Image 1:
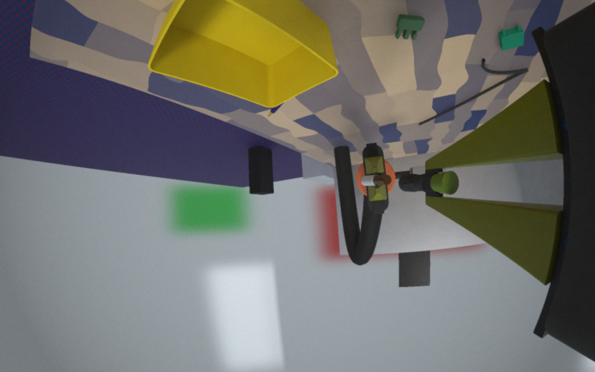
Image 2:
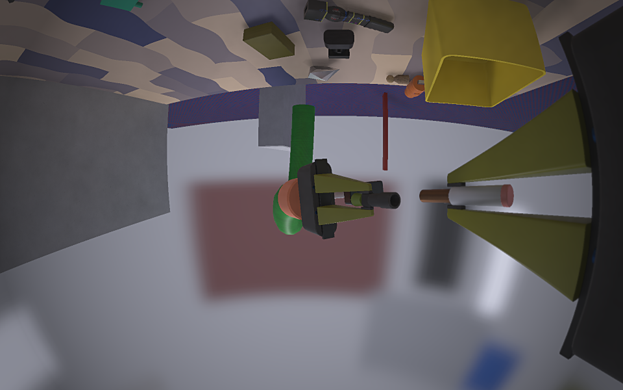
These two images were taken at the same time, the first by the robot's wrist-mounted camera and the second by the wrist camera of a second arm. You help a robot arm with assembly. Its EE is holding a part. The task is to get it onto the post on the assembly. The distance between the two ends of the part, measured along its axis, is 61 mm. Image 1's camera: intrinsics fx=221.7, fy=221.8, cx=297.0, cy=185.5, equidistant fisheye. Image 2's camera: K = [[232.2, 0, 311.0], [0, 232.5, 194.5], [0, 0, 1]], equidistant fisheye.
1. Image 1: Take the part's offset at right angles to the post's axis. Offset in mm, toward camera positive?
-5 mm
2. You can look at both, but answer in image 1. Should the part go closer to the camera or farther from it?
Closer
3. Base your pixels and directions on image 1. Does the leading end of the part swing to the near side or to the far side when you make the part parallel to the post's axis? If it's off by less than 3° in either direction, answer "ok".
ok
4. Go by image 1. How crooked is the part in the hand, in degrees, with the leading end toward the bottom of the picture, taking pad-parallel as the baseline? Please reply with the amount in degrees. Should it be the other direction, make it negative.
0.0
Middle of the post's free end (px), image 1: (387, 179)
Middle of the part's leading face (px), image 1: (405, 182)
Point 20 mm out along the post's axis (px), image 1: (396, 179)
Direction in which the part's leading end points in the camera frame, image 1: [-0.01, -0.01, 1.00]
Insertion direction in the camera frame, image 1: [-0.01, -0.01, 1.00]
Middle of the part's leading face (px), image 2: (394, 200)
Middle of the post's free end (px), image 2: (423, 195)
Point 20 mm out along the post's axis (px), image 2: (405, 196)
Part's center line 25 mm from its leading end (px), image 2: (377, 200)
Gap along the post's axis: 28 mm
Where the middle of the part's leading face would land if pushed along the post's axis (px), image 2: (419, 201)
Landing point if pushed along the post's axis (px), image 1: (392, 183)
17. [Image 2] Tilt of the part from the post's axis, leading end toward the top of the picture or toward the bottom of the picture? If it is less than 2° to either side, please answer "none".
none
